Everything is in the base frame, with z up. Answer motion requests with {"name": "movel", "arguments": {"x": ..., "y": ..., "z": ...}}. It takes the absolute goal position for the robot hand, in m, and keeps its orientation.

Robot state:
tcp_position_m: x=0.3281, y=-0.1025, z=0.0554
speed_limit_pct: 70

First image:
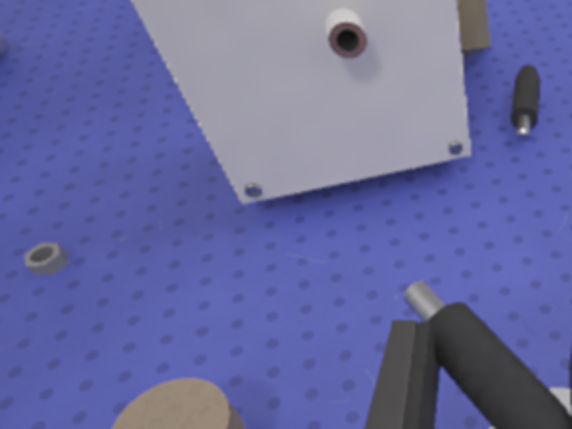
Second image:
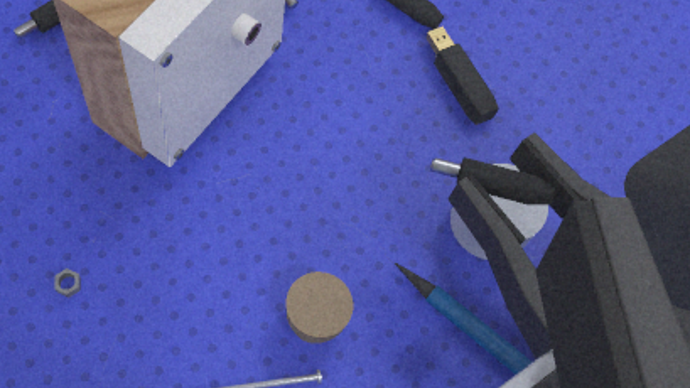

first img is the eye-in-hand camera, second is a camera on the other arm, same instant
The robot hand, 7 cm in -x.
{"name": "movel", "arguments": {"x": 0.2581, "y": -0.1025, "z": 0.0554}}
